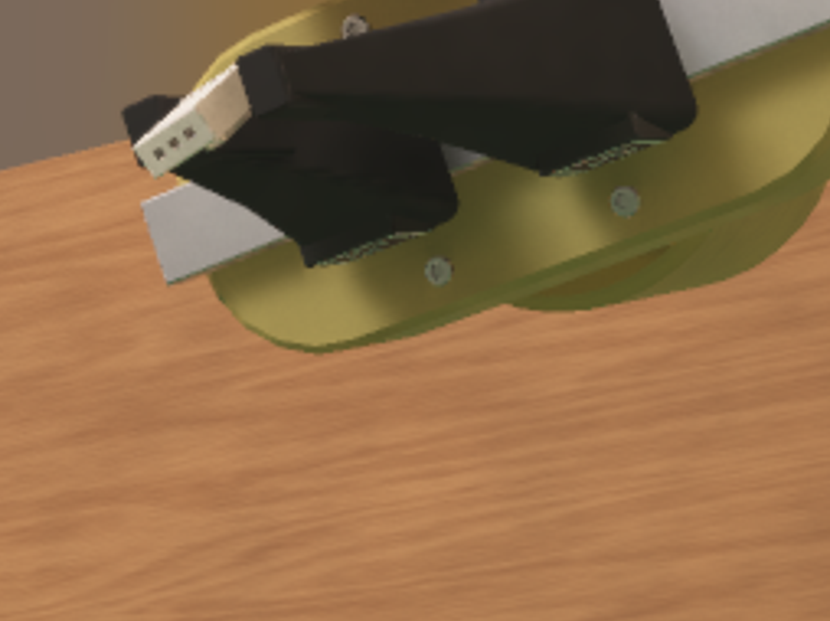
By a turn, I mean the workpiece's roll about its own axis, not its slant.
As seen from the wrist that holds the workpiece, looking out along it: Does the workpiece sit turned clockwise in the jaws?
yes
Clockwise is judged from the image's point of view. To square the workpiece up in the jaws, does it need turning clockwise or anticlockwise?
clockwise
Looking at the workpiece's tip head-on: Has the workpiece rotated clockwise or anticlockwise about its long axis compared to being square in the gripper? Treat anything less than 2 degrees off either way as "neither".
anticlockwise
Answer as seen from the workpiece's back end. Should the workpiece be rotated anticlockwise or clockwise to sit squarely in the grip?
anticlockwise
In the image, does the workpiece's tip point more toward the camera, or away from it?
toward
